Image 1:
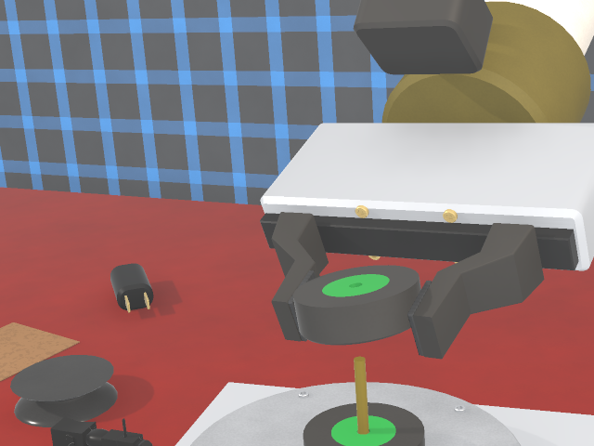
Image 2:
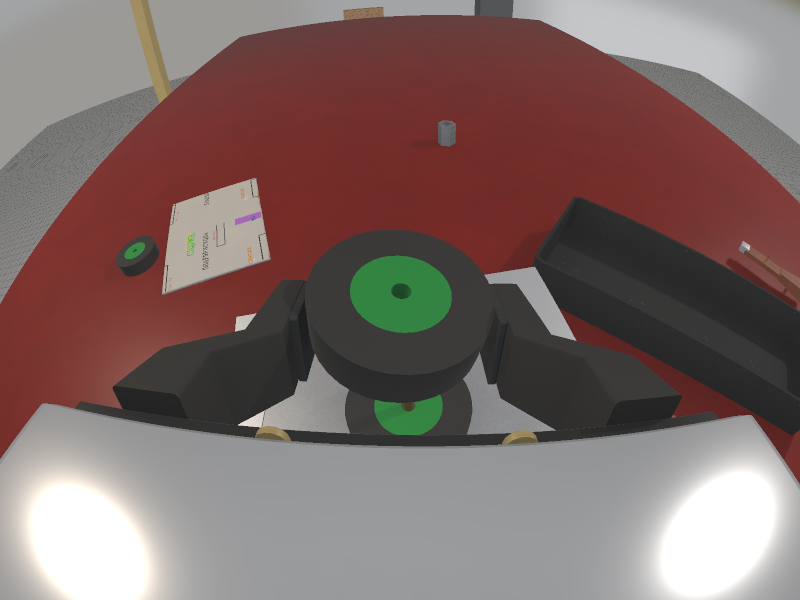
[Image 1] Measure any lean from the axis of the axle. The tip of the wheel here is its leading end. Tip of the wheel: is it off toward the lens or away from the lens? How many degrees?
Toward the lens, 4°
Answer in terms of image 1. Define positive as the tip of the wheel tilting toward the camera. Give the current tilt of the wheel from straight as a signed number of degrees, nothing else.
4
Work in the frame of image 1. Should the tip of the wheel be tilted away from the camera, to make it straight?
Yes
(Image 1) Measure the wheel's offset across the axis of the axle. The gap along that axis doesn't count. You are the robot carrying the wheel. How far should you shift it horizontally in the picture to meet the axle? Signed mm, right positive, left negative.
-1.6 mm
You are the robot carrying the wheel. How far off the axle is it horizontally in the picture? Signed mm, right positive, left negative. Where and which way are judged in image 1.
+1.6 mm
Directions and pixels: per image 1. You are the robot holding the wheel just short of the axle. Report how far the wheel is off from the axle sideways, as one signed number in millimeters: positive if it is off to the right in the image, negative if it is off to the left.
+1.6 mm
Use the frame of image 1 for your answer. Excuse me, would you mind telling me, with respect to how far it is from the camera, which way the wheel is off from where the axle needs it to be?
Too near the camera
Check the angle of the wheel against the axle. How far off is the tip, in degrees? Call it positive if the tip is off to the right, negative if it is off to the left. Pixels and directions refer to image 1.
+6°
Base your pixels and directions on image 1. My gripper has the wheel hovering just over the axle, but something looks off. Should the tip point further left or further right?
Further left.
